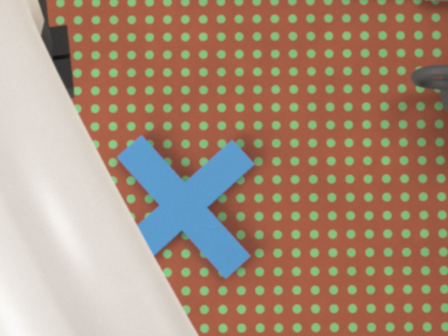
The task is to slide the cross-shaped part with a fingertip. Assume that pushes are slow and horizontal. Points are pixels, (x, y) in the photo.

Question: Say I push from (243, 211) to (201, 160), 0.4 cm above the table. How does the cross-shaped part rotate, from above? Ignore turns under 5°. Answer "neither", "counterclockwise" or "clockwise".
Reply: counterclockwise
